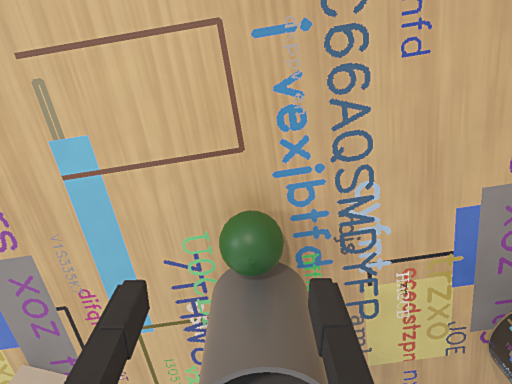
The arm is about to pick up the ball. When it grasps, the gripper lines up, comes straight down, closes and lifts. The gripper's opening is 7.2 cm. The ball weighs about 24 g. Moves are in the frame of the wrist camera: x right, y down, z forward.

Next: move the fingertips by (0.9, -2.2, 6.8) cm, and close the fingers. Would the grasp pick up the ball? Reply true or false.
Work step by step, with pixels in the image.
Open fingertips: (194, 230) and (307, 229)
Their height above the table: 2.5 cm
Way in: clear.
The fingers overlap it by 1.7 cm from their tips.
Width at the pads: 4.0 cm
Once gripped, the pads press on it about 15° from head-on.
Weight: about 24 g
Center of mass: (251, 242), 1.1 cm horizontally from the middle of where it's gripped
The pads can hold that.
Answer: true
